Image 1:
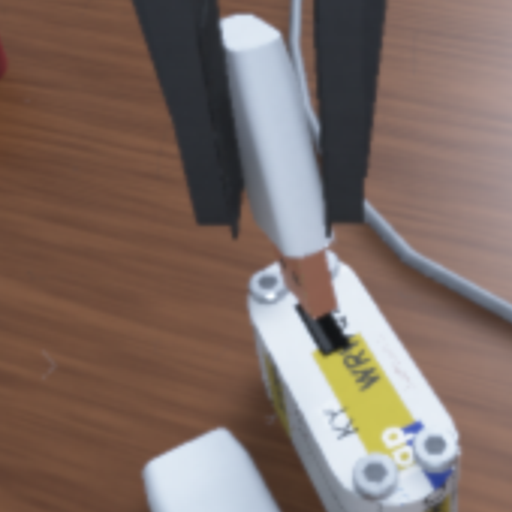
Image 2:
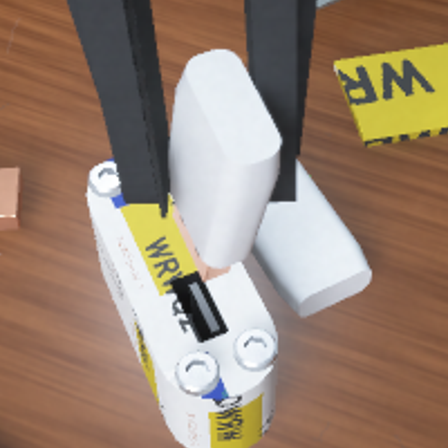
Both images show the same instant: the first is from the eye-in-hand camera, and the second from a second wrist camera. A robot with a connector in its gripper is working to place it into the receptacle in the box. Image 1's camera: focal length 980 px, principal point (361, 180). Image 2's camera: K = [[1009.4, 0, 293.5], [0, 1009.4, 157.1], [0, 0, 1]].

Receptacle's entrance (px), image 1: (321, 325)
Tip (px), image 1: (310, 296)
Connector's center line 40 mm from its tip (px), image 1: (247, 54)
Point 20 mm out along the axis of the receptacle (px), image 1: (310, 238)
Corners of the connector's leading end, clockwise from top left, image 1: (283, 284), (309, 273), (340, 308), (312, 320)
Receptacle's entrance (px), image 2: (198, 306)
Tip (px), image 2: (200, 243)
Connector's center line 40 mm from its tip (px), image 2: (229, 118)
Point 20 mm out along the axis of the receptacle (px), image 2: (193, 232)
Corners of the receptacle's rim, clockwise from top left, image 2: (169, 281), (198, 270), (229, 332), (198, 344)
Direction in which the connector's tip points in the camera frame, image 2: [-0.17, 0.44, 0.88]
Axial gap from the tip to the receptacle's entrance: 12 mm
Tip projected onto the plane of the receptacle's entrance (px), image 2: (203, 284)
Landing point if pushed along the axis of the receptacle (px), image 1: (317, 344)
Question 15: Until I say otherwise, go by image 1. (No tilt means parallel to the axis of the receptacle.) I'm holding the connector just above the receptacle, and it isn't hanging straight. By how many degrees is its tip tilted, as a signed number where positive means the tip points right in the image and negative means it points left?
5.9°
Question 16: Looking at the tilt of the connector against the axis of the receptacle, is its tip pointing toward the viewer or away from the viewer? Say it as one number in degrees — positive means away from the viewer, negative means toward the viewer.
-14.1
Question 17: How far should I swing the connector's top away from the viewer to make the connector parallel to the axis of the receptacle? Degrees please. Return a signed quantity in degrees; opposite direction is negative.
-14.1
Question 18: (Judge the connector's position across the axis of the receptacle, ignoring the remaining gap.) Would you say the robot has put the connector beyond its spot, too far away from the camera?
No
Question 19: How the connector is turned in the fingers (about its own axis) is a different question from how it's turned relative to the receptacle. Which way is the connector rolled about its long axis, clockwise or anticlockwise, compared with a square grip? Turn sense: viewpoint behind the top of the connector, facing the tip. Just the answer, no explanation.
Anticlockwise
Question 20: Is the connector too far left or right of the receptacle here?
left
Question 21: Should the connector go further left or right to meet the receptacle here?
right
